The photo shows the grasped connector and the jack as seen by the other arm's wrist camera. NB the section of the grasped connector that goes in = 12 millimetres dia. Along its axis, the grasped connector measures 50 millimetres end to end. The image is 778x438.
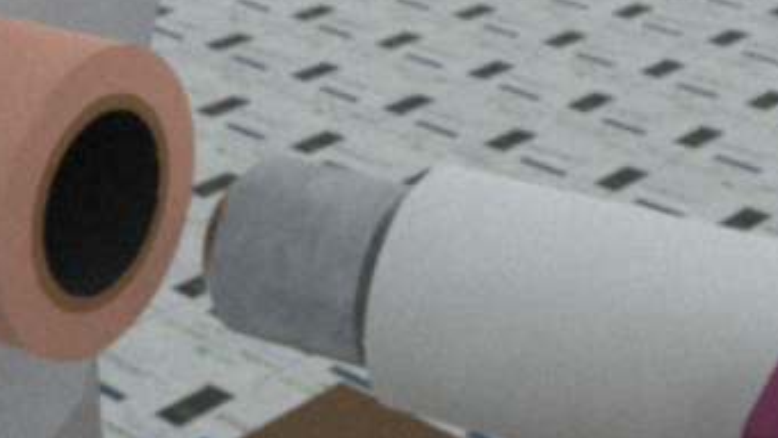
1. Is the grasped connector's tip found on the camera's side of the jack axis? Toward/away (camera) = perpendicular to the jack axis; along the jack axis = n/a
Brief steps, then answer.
Tip at [237, 237], jack at [103, 203]
Gap along the axis ≈ 6.0 mm
Pushed straight in, it lands at [161, 218]
Its miss has a component of 59.8 px away from the camera
Scale that way ≈ 8.32 px/mm
Offset = 59.8 / 8.32 = 7.2 mm
Answer: no

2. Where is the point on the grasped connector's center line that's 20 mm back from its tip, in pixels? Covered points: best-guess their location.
[510, 308]

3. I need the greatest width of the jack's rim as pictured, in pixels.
195 px

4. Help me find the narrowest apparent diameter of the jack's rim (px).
109 px

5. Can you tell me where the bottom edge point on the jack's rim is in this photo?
[77, 297]

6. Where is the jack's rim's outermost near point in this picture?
[48, 189]

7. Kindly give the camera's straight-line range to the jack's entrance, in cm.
11.8 cm

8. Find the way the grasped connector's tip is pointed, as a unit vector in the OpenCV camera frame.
[-0.90, -0.18, 0.40]

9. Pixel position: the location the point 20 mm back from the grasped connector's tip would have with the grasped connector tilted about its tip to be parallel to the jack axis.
[511, 307]

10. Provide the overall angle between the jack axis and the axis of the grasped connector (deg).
0°
